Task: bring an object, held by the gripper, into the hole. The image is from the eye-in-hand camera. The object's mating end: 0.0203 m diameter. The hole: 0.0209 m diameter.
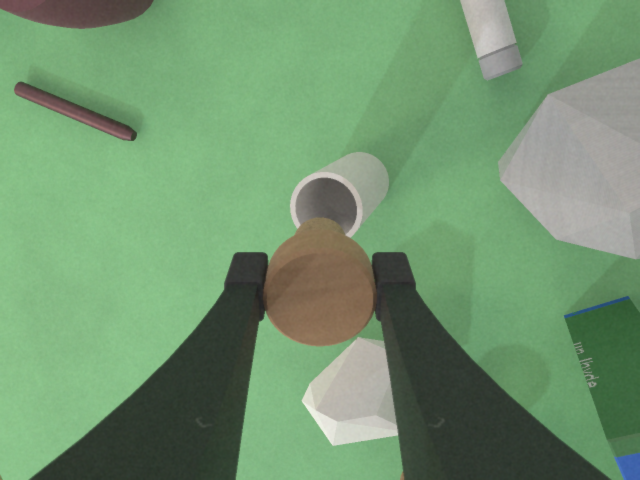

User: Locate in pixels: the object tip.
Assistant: (320, 242)
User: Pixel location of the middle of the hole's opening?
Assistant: (325, 209)
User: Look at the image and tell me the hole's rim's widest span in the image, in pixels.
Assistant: 64 px
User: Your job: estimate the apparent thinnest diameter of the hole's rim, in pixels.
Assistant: 60 px
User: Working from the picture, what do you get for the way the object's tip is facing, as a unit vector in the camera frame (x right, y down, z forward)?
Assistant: [0.00, -0.41, 0.91]
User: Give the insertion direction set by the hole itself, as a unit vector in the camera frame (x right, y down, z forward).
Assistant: [0.28, -0.27, 0.92]
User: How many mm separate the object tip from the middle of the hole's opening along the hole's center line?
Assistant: 12 mm
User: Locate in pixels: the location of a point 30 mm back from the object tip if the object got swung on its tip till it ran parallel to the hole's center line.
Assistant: (287, 274)
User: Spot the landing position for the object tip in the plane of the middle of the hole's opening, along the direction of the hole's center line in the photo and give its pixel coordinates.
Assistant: (330, 231)
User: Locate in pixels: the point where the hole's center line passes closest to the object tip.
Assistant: (314, 218)
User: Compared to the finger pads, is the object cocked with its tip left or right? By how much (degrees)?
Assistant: 0°
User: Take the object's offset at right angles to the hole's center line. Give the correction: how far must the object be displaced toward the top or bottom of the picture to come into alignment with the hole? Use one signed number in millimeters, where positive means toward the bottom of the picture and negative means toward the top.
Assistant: -7 mm
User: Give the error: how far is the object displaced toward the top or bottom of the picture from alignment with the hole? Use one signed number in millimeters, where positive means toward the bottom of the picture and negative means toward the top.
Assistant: +7 mm
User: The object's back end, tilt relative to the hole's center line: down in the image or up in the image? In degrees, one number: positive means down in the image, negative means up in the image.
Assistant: 8
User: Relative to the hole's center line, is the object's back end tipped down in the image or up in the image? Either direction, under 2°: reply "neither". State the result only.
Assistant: Down
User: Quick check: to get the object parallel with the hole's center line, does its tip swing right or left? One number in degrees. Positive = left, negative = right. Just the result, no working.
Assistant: -16
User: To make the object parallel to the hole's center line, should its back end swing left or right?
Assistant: Left
